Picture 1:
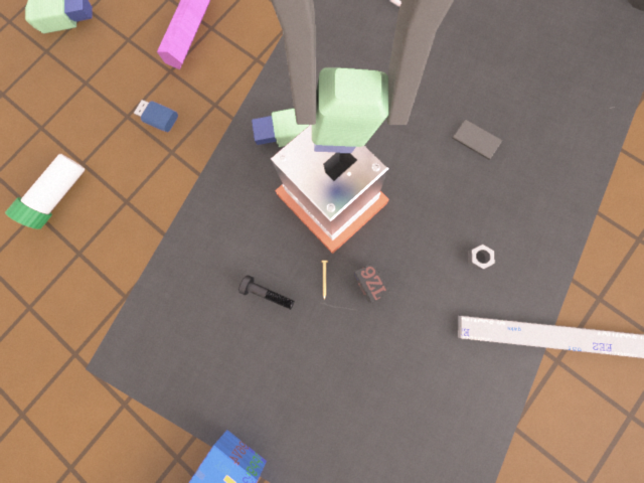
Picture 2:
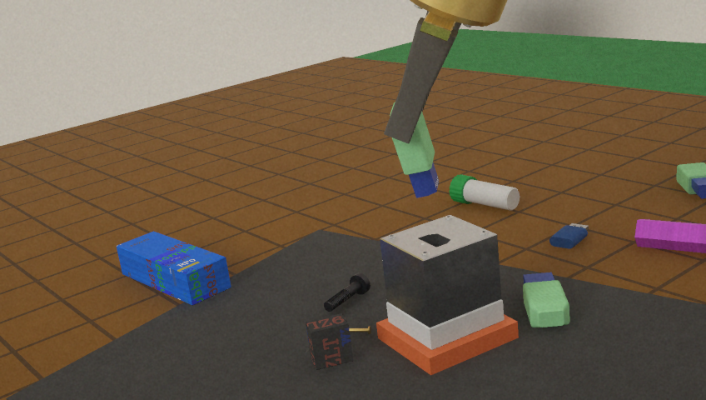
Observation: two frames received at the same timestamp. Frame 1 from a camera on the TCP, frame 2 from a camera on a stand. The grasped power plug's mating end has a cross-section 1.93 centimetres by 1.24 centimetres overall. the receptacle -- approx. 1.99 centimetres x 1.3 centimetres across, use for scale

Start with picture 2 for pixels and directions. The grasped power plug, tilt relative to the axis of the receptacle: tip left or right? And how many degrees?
11 deg right

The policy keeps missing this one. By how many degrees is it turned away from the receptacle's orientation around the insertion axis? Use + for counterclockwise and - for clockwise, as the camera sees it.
-43°

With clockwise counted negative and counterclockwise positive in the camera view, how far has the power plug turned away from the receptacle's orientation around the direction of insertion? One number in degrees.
-43°

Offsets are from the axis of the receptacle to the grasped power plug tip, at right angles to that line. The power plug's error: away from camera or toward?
Away from the camera.

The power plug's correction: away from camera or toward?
Toward the camera.

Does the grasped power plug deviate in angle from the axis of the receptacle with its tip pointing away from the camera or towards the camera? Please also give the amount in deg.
8 deg away

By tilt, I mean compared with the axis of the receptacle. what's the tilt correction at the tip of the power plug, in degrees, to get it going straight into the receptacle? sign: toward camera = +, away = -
+8°
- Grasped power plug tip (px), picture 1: [332, 140]
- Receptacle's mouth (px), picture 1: [338, 163]
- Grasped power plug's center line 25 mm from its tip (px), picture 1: [341, 121]
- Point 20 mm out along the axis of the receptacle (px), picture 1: [338, 148]
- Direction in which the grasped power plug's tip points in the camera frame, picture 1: [-0.12, 0.01, 0.99]
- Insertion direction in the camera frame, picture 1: [0.05, 0.18, 0.98]
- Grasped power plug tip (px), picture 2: [428, 188]
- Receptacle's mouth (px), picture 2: [435, 239]
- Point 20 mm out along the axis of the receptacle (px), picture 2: [432, 209]
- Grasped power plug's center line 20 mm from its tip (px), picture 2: [418, 159]
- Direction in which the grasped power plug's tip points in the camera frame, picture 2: [0.32, 0.84, 0.43]
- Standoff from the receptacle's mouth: 0.0323 m
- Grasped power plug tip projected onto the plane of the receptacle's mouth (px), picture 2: [432, 238]
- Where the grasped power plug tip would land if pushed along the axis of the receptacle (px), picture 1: [334, 166]
